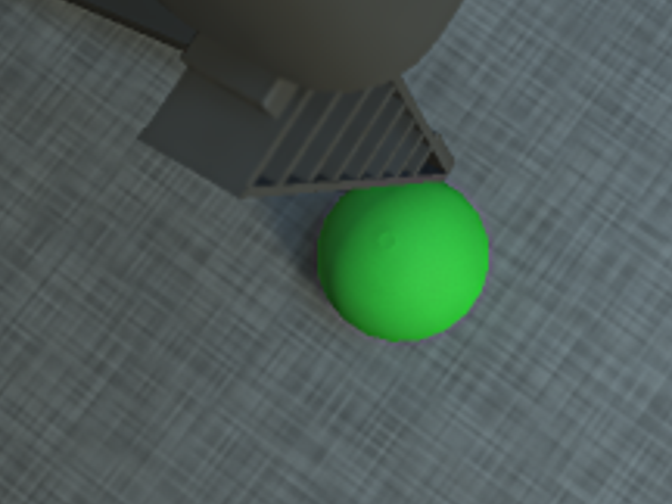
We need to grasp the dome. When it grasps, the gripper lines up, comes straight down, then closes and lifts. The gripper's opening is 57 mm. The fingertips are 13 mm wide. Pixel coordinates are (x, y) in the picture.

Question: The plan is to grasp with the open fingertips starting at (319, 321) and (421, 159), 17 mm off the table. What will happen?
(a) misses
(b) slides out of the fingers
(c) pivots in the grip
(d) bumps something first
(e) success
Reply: b
